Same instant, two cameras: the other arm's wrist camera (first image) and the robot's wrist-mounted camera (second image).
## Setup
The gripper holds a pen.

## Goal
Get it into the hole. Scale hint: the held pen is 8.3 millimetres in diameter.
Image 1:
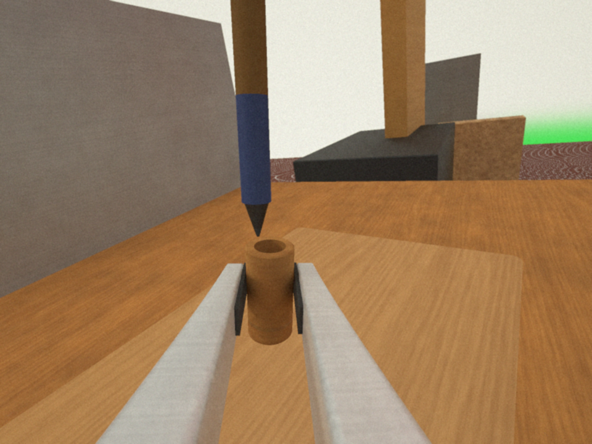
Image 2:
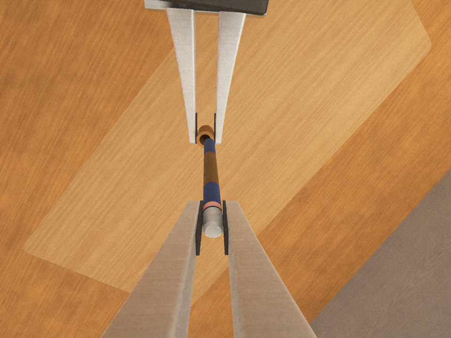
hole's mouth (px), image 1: (270, 245)
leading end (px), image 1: (258, 236)
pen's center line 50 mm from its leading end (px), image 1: (249, 43)
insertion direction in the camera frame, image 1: [-0.03, 0.94, 0.35]
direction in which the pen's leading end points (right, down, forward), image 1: [0.01, 0.96, 0.27]
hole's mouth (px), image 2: (205, 140)
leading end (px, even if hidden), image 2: (209, 139)
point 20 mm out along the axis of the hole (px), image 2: (204, 146)
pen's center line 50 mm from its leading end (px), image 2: (210, 164)
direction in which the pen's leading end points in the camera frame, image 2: [-0.08, -0.43, 0.90]
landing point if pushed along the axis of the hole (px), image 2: (209, 138)
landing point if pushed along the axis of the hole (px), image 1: (258, 248)

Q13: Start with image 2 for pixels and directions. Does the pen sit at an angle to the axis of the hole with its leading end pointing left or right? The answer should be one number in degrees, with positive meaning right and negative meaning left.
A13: -1

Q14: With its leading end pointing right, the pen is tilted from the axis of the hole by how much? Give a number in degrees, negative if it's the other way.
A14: -1

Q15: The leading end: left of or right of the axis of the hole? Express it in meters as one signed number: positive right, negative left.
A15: 0.0035

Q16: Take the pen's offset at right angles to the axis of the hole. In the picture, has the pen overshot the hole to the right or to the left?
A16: It has overshot to the right.

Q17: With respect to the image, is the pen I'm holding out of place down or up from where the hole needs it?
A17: up

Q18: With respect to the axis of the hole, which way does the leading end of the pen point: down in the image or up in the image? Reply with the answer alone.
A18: up
